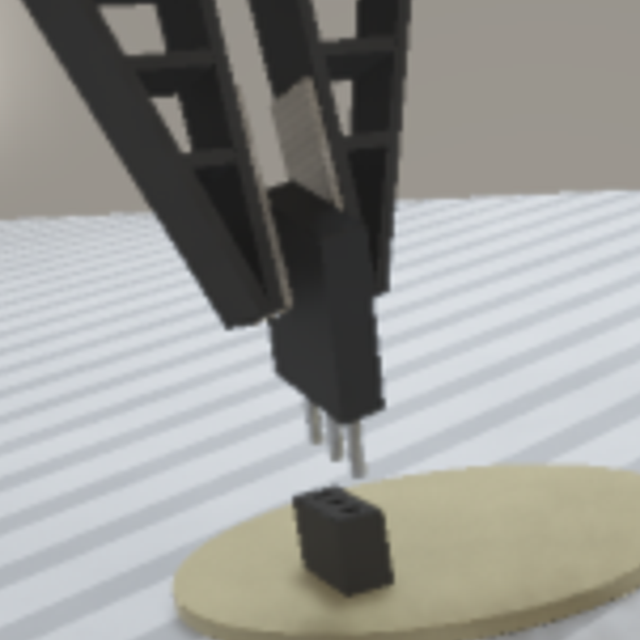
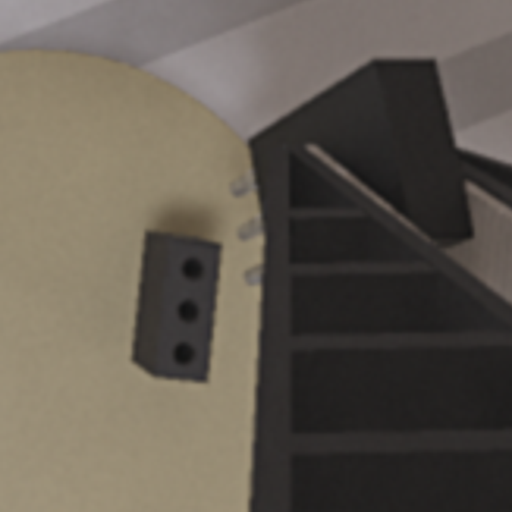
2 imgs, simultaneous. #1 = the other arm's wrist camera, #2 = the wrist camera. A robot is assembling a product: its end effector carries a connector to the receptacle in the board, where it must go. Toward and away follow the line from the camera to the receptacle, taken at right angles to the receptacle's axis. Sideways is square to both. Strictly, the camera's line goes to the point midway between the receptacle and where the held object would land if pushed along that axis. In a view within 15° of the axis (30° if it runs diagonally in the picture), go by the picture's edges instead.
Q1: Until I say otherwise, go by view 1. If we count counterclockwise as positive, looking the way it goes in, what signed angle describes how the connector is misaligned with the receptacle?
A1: 8°

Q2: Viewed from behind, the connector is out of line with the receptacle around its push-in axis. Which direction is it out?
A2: Counterclockwise

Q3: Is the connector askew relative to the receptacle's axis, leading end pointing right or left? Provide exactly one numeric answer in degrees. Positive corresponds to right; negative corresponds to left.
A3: -2

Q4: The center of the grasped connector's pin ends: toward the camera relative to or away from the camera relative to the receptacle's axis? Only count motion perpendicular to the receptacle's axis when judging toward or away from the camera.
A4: Toward

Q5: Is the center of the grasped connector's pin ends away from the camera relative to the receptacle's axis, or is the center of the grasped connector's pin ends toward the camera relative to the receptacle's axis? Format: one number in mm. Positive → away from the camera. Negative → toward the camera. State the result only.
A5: -11

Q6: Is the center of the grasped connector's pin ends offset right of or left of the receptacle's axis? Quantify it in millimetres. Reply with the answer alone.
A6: Right, 1 mm

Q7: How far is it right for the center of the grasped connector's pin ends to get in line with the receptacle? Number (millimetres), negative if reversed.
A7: -1

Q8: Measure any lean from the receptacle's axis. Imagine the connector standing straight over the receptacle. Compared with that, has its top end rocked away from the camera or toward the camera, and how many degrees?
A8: Toward the camera, 19 degrees.

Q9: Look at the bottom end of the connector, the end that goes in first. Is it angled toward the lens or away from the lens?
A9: away

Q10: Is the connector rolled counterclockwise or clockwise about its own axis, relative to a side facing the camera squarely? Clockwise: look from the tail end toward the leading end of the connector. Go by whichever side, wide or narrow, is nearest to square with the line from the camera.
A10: Counterclockwise
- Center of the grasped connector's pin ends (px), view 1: [337, 457]
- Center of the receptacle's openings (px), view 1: [336, 501]
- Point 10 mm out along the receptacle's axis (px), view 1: [324, 428]
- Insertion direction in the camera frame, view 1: [0.13, 0.96, 0.24]
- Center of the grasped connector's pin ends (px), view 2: [244, 232]
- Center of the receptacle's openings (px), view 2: [189, 311]
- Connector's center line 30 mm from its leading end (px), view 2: [397, 159]
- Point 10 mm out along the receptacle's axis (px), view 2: [218, 325]
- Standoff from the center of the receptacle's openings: 9 mm
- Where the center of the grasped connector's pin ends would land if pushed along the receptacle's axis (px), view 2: [218, 226]
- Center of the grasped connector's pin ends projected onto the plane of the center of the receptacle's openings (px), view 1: [347, 522]
